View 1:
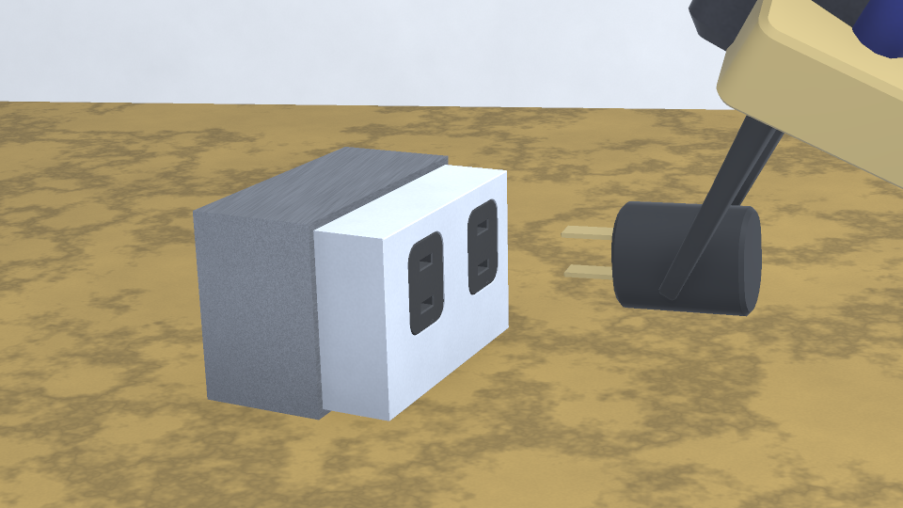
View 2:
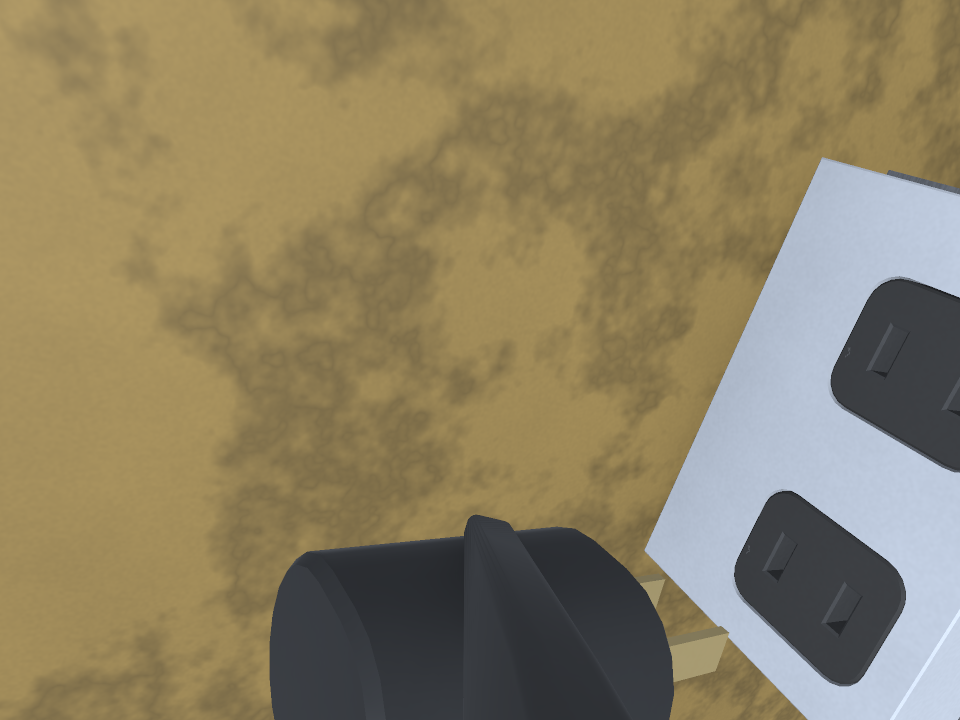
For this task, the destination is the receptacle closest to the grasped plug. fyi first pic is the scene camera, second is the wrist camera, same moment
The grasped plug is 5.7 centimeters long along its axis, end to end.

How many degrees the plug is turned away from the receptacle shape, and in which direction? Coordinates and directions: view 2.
5° counterclockwise
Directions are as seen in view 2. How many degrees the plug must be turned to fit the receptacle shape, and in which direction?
5° clockwise
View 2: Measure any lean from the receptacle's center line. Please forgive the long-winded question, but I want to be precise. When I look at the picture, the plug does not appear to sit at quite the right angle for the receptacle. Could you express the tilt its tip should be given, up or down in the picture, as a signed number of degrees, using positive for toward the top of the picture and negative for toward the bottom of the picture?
-4°
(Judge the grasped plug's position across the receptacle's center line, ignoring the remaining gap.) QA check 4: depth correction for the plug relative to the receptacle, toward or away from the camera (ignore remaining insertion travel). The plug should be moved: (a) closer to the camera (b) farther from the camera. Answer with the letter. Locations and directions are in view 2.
a
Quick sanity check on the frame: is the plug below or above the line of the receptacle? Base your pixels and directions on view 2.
Below
